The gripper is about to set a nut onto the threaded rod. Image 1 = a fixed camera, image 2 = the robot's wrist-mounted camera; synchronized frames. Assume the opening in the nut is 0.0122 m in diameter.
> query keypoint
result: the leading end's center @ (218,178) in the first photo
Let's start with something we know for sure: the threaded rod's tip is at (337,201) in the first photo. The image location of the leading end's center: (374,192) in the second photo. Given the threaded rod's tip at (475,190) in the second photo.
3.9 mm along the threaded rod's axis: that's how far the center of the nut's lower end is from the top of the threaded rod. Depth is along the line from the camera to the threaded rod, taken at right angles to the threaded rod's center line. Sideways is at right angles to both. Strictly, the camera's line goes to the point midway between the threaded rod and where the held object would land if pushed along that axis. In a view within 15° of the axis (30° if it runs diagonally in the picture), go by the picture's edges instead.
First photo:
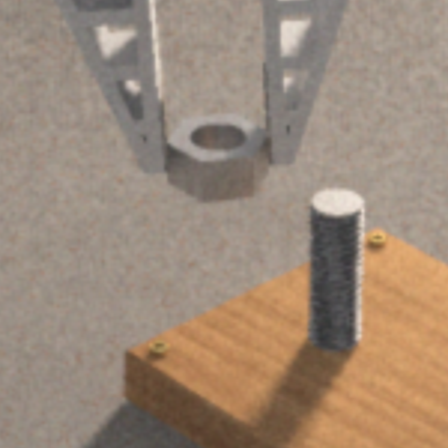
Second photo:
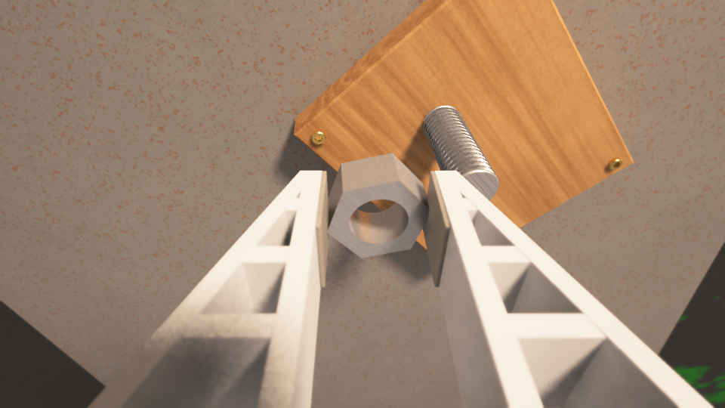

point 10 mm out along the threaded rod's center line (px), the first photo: (338,161)
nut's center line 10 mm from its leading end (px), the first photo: (218,137)
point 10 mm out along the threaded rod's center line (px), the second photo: (488,217)
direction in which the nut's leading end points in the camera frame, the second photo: [-0.07, -0.63, 0.78]
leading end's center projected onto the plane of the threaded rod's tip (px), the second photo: (372,182)
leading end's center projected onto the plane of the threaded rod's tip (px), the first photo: (218,194)
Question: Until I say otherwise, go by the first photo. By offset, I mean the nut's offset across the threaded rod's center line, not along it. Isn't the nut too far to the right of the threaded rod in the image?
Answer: No
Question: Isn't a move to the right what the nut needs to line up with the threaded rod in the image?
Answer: Yes
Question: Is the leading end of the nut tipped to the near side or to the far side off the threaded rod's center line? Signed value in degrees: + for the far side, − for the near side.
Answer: 0
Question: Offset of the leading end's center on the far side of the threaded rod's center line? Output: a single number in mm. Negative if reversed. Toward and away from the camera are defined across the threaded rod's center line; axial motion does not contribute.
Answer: +2.7
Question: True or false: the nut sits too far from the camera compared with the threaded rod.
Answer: True
